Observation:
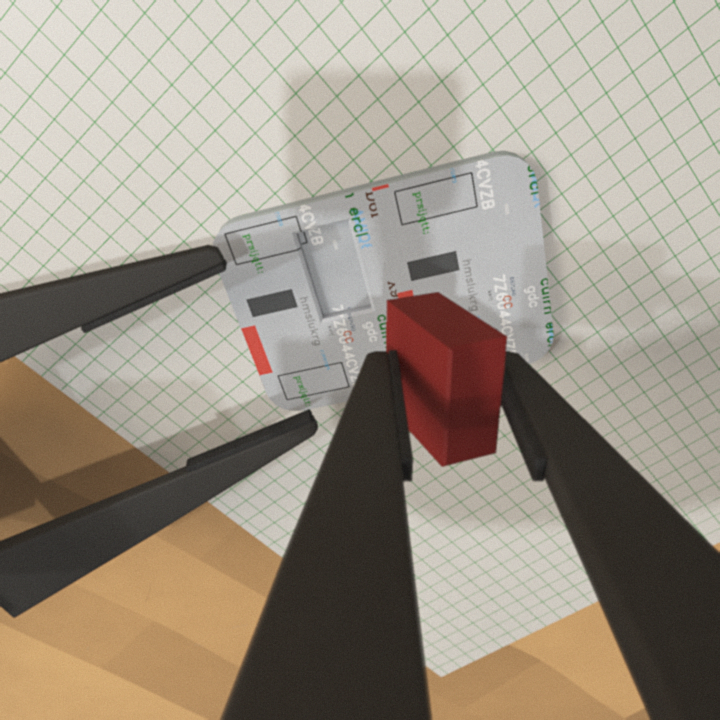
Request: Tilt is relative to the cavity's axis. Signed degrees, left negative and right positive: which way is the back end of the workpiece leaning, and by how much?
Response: +22°

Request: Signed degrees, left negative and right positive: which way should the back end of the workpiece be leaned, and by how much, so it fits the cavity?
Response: -22°

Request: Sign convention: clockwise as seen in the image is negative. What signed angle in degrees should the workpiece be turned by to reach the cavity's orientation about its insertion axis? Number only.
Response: 14

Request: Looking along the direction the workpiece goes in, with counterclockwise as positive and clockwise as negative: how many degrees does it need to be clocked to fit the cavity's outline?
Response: 14°

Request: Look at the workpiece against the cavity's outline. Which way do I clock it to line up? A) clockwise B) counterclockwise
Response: B

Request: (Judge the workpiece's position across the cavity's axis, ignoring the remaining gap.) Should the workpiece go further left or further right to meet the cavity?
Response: left

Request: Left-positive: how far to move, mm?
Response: 19 mm

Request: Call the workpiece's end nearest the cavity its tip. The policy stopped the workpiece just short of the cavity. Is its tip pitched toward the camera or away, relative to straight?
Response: Its tip is pitched away from the camera.

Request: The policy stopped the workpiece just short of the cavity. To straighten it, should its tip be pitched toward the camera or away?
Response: Its tip should be pitched toward the camera.

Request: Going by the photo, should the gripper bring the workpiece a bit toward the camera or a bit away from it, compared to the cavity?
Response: A bit away from the camera, 5 mm.

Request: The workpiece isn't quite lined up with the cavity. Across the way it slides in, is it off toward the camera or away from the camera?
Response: toward
